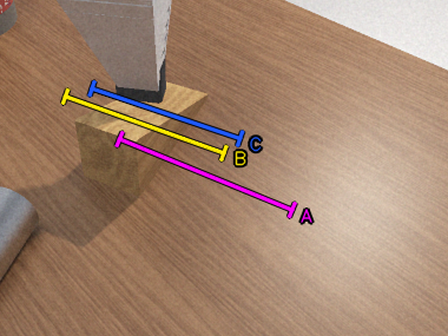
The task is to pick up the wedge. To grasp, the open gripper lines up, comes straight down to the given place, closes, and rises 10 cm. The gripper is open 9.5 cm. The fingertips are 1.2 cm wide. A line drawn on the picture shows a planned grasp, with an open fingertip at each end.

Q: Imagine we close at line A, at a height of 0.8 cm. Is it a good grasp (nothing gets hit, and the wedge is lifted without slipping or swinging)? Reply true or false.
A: false
